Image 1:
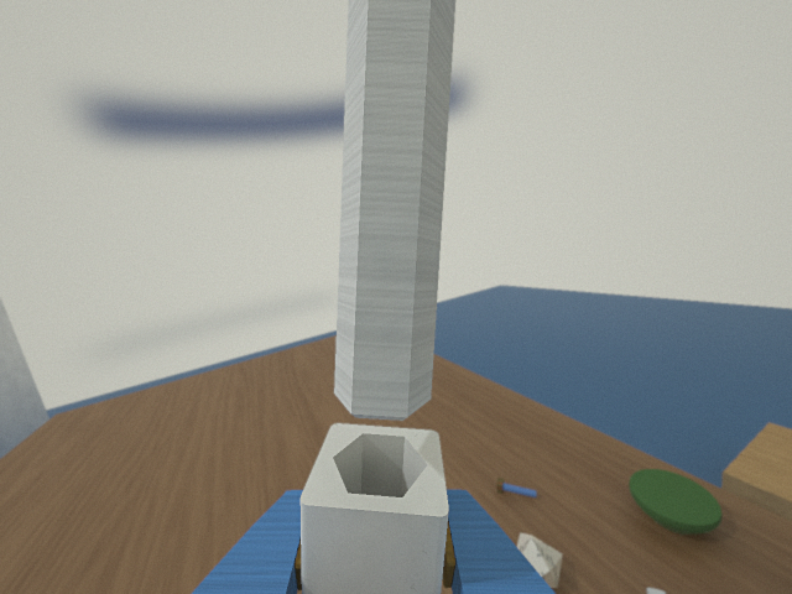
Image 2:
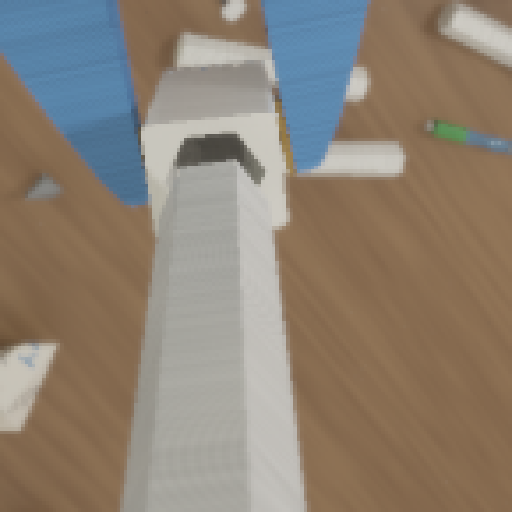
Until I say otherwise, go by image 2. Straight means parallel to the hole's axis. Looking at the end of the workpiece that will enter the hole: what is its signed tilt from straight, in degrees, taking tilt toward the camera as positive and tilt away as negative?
7°
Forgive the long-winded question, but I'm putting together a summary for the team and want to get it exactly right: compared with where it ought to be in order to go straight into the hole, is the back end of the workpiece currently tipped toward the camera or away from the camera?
Away
